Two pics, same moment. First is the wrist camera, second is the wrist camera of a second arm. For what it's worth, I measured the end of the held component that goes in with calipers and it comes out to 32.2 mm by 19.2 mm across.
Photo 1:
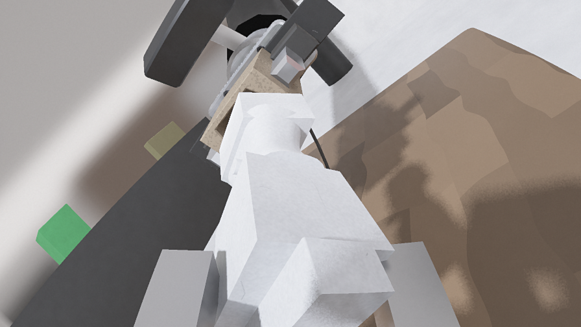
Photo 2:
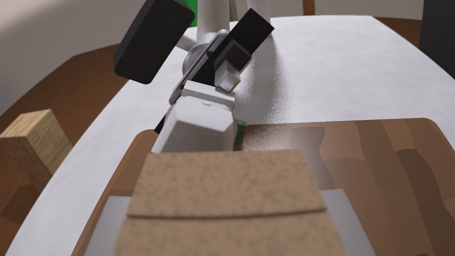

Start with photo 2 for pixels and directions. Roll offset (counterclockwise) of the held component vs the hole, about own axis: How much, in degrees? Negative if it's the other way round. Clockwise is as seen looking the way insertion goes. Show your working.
Across its leading end, its midline runs from x=163, y=136 to x=228, y=153
Matched to the hole, that would run from x=162, y=145 to x=229, y=143
So it's rolled about 17° counterclockwise
Final answer: 17
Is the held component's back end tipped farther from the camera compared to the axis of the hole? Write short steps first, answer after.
Leading end at x=195, y=144
50 mm back along its center line: x=204, y=113
If it were straight, that would be at x=203, y=91
The difference has a component of 20.7 px farther from the camera
At about 1.75 px/mm, that's 20.7 / 1.75 = 11.8 mm
Its back end leans asin(11.8 / 50) = 14° that way, so its leading end points closer to the camera
Final answer: yes
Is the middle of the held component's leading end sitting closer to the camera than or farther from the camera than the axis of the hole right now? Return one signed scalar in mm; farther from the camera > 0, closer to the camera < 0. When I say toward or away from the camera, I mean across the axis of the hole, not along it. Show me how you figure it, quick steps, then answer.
Photo 2: leading end at x=195, y=144, hole at x=225, y=188
Photo 1: leading end at x=253, y=118, hole at x=250, y=123
Let g be the gap along the axis, d the offset away from photo 2's camera, and s the offset to the right in photo 2
s ≈ -9.9 mm
In photo 2 it looks 14.9 mm out along the axis: 0.68 g - 0.73 d - 0.07 s = 14.9
In photo 1 it looks 0.8 mm across the axis (right is positive): 0.96 d - 0.29 s = 0.8
Solving: g = 18.6 mm, d = -2.2 mm
Final answer: -2.2
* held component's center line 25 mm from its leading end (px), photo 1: x=264, y=160
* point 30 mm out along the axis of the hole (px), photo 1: x=241, y=158
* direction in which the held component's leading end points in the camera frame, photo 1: [-0.21, -0.59, 0.78]
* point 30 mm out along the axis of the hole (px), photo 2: x=223, y=134
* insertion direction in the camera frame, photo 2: [0.03, 0.49, -0.87]
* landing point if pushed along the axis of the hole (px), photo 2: x=190, y=180
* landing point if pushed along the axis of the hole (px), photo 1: x=257, y=101
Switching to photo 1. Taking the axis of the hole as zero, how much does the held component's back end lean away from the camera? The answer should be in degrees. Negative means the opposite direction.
5
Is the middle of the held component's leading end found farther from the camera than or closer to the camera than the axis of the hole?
closer
